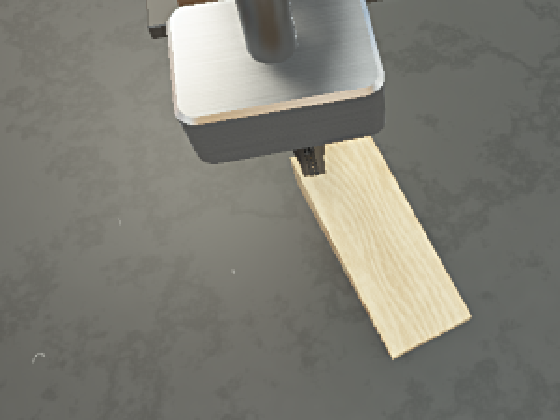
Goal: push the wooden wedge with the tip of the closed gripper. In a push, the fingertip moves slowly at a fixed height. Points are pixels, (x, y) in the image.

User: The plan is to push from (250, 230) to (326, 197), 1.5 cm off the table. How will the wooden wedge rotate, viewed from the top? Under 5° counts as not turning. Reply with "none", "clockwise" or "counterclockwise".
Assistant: clockwise
